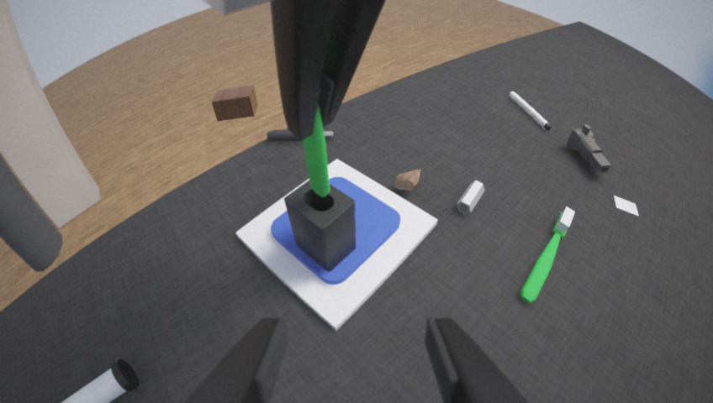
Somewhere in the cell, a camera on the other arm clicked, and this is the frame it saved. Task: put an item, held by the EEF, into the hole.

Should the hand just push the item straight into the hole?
Yes. It's lined up and straight, so push it straight in.
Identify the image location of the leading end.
[320, 192]
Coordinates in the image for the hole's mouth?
[318, 199]
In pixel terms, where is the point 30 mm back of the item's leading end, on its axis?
[315, 149]
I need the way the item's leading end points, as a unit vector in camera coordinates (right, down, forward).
[0.01, 0.67, 0.74]
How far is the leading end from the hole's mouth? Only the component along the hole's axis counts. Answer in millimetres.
6 mm
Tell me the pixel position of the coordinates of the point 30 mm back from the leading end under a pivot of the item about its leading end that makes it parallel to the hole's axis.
[315, 149]
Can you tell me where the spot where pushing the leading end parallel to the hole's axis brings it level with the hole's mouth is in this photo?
[321, 200]
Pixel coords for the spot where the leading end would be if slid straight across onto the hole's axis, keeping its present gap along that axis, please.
[317, 192]
